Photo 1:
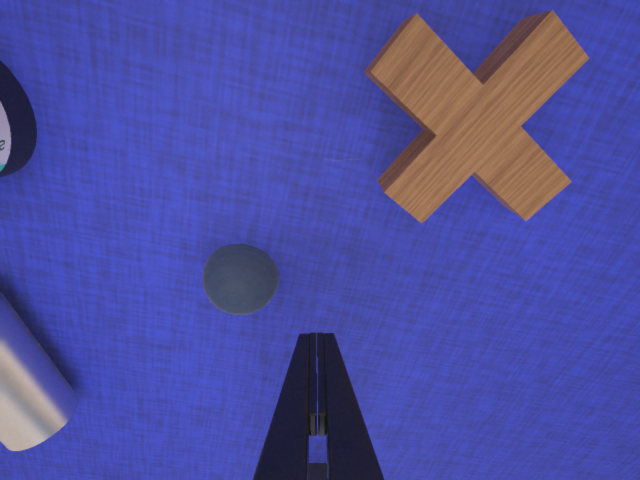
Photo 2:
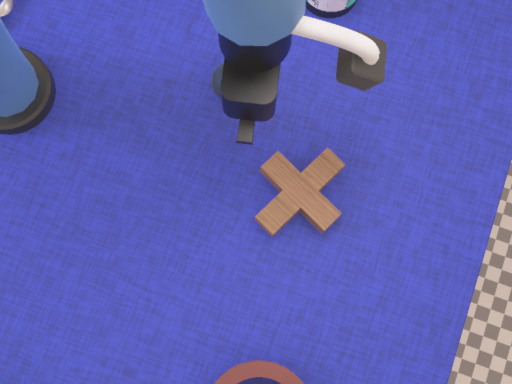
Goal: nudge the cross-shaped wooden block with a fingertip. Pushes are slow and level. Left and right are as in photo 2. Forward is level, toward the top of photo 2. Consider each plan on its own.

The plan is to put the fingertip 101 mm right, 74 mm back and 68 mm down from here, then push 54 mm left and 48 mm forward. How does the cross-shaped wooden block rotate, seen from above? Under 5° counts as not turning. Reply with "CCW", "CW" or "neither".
CCW

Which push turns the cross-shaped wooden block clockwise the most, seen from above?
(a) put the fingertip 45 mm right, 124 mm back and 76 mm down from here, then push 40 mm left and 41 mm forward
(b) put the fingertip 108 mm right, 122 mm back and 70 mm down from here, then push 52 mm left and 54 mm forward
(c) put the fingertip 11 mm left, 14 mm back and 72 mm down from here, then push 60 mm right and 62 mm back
(a)

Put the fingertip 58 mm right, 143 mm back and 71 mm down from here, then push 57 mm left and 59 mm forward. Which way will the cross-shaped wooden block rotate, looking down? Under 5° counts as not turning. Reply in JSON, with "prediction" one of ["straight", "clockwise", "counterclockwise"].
{"prediction": "clockwise"}

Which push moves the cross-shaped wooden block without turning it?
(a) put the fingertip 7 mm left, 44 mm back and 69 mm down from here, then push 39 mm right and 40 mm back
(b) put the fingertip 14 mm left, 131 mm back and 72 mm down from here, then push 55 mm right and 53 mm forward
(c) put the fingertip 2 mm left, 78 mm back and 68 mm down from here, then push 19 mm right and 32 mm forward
(b)

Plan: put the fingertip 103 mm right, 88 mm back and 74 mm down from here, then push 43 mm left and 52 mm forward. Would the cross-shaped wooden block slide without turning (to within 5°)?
No

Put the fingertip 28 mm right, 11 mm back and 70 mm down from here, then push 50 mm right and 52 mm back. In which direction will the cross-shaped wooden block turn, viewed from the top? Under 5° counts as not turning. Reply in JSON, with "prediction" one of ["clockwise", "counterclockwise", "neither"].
{"prediction": "clockwise"}

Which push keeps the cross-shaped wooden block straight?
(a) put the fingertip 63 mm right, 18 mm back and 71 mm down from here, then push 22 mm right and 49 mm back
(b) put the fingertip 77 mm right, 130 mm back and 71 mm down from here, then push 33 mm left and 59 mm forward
(b)

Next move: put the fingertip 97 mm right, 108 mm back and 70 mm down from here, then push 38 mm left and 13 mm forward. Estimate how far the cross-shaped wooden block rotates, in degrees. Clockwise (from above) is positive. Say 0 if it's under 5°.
9

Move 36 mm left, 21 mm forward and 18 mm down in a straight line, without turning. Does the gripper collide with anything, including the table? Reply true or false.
false

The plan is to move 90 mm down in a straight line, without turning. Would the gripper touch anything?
Yes.
